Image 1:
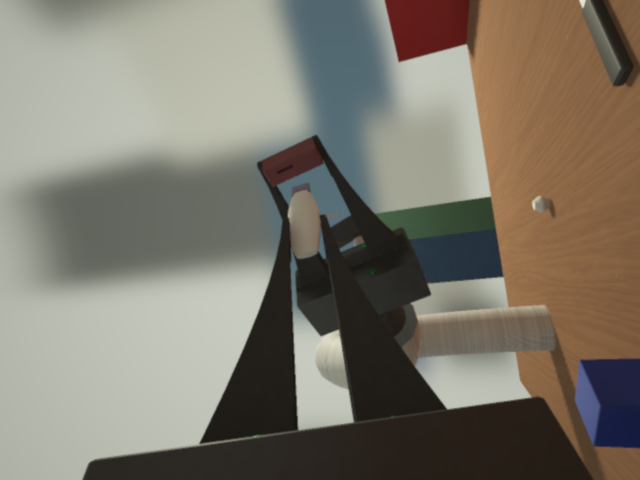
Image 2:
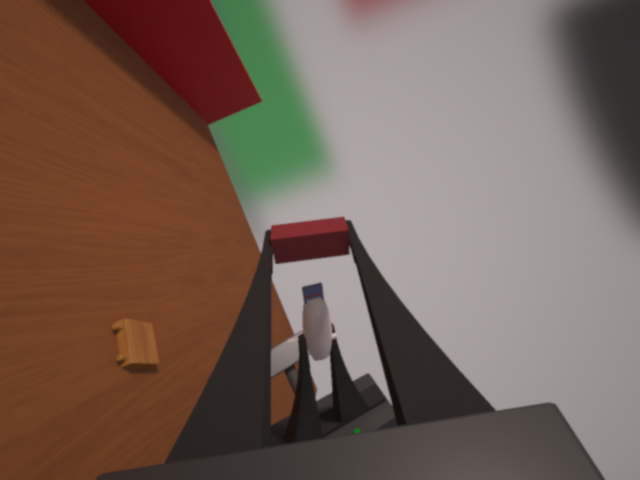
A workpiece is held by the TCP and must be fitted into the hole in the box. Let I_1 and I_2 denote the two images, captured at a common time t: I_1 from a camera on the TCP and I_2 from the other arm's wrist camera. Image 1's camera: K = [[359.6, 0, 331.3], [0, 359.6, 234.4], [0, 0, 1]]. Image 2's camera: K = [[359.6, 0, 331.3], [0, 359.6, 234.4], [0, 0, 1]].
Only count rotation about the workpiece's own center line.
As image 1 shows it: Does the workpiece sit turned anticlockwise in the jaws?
Yes

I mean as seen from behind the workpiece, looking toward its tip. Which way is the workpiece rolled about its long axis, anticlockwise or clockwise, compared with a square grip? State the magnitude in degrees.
Anticlockwise, 13°

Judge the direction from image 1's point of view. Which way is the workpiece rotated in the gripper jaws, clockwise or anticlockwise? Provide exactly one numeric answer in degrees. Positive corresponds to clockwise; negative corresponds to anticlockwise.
-13

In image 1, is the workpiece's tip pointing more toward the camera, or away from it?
Away

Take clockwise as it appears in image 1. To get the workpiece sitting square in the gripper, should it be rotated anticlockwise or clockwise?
Clockwise
